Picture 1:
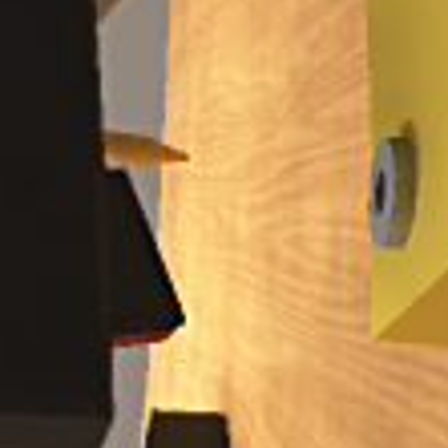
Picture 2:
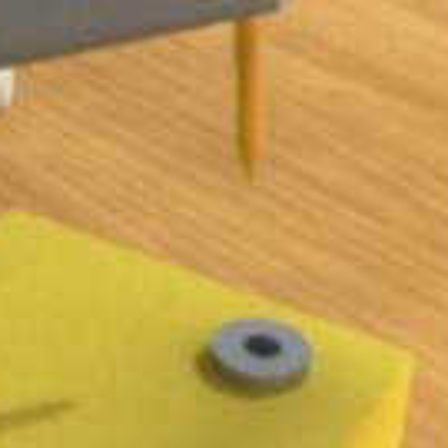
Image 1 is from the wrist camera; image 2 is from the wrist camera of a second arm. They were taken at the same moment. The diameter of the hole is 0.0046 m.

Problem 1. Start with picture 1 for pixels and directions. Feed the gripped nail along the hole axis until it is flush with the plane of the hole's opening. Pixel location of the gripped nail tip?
[387, 172]

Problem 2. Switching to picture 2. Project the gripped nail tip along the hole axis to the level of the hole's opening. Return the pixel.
[233, 341]

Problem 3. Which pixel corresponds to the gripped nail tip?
[250, 183]

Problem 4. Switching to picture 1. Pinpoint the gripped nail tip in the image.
[189, 158]

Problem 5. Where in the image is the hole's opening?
[380, 192]

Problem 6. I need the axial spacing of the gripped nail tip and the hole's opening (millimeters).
21.2 mm

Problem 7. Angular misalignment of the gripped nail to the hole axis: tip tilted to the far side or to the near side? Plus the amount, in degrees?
far side, 4°

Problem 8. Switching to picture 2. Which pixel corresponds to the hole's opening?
[261, 346]

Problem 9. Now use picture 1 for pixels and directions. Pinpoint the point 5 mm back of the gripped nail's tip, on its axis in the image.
[142, 150]

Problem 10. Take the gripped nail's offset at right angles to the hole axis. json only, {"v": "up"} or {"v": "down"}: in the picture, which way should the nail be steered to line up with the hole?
{"v": "down"}

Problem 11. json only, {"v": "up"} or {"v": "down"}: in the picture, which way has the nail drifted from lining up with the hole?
{"v": "up"}

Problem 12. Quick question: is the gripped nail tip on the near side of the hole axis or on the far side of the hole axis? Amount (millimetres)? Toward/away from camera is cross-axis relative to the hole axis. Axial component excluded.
near side, 2.6 mm

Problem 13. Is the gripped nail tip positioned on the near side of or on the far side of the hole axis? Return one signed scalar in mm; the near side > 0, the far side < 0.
+2.6

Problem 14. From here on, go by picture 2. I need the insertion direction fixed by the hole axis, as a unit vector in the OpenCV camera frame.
[-0.07, 0.93, 0.37]

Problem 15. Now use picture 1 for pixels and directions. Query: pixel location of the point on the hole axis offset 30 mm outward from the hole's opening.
[104, 173]
